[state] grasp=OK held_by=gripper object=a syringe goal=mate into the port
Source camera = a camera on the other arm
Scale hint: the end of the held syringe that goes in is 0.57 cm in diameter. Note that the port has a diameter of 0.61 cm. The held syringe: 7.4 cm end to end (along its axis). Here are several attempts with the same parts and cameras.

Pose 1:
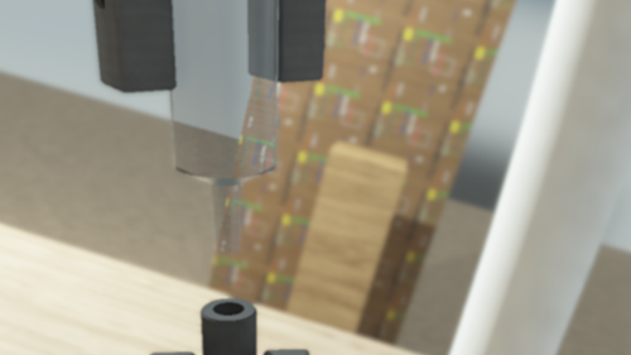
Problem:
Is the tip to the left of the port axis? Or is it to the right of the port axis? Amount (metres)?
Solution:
0.000 m
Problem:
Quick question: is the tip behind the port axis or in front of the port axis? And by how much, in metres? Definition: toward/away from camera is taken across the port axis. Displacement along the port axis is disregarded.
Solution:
0.000 m
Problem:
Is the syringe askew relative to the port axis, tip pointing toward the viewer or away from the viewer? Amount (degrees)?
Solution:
0 degrees
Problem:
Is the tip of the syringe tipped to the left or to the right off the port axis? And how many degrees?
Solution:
0 degrees

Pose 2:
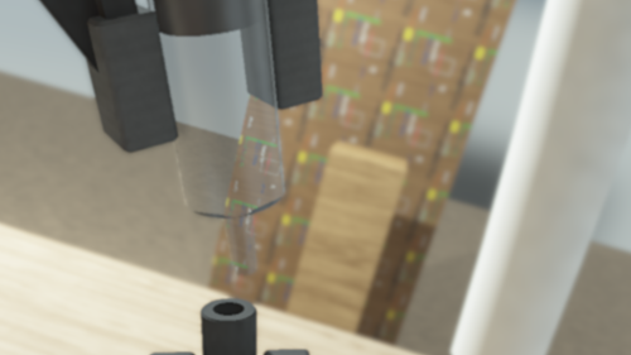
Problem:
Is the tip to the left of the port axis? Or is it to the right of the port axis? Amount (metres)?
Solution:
right, 0.003 m
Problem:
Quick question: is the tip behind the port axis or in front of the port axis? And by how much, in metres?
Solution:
behind, 0.002 m
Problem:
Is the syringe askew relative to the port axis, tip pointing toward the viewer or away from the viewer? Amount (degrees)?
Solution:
away, 9 degrees
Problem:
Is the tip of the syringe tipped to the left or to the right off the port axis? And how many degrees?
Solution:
right, 7 degrees

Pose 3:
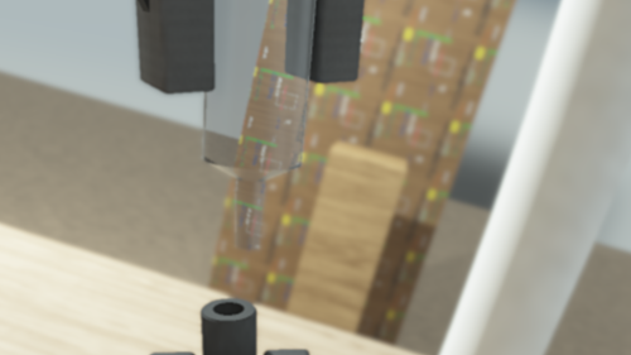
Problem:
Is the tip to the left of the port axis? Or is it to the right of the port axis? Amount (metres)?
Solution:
right, 0.004 m
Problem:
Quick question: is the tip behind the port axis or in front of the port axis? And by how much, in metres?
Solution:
behind, 0.002 m
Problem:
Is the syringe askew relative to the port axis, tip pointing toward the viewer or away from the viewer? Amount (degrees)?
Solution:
toward, 5 degrees
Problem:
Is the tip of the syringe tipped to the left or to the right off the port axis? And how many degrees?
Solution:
left, 4 degrees

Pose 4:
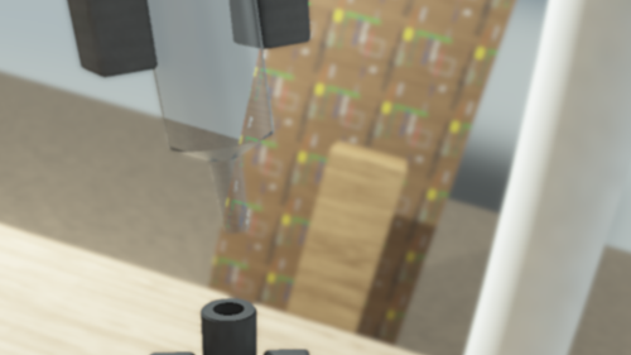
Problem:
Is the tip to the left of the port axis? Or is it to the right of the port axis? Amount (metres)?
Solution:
right, 0.002 m
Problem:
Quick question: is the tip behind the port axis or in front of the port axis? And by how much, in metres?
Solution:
in front, 0.004 m
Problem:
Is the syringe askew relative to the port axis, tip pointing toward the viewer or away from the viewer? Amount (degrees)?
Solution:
toward, 3 degrees
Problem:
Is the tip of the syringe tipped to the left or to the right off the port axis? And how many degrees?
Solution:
right, 8 degrees

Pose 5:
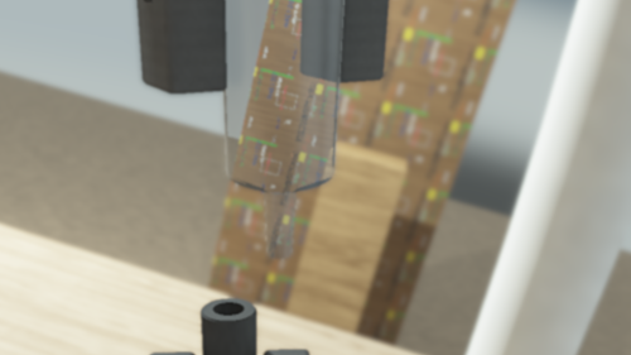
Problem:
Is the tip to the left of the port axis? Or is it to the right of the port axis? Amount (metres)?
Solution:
right, 0.009 m
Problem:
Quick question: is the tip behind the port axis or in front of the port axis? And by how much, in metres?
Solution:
in front, 0.005 m
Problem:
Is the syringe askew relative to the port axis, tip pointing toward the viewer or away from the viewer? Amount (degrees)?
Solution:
away, 9 degrees
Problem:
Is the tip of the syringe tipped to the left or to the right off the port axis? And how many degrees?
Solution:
right, 1 degree

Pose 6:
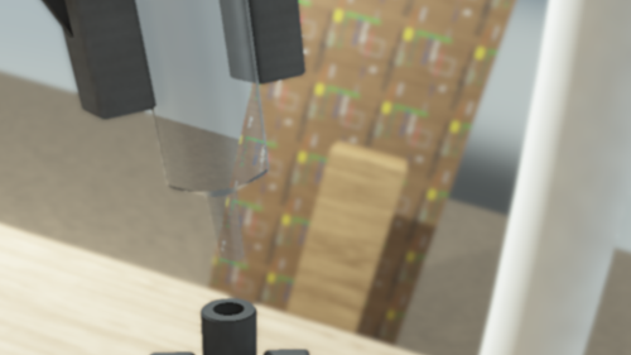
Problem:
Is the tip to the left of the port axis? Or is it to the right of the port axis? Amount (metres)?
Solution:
right, 0.001 m
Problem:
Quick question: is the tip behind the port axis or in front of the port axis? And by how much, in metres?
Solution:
in front, 0.002 m
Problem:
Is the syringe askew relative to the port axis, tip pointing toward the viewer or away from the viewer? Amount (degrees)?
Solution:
away, 2 degrees
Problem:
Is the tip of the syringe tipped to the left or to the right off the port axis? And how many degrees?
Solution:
right, 8 degrees

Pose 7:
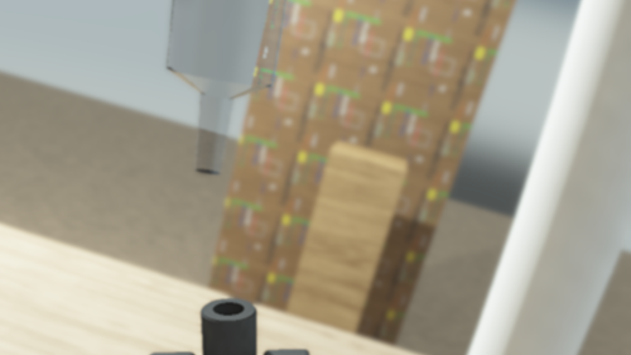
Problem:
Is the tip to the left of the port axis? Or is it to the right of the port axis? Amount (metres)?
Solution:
left, 0.003 m
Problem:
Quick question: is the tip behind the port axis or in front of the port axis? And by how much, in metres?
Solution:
in front, 0.001 m
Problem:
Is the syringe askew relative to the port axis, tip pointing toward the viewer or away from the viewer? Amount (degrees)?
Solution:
toward, 3 degrees
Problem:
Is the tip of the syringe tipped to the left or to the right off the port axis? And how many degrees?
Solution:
left, 9 degrees

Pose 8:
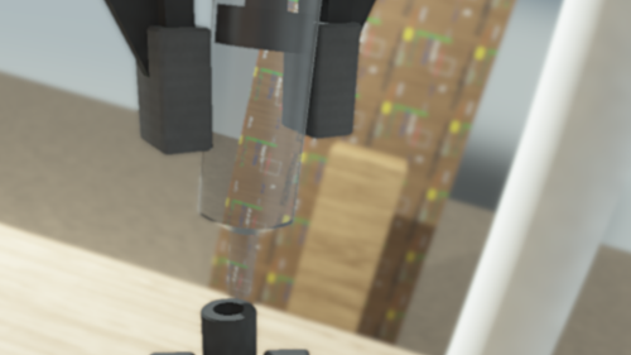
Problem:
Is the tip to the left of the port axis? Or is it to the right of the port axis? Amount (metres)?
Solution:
right, 0.002 m
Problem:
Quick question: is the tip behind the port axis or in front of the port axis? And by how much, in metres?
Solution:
behind, 0.003 m
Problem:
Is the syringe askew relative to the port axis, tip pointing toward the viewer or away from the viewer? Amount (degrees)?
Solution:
toward, 3 degrees
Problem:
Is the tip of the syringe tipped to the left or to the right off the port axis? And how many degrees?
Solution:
left, 6 degrees
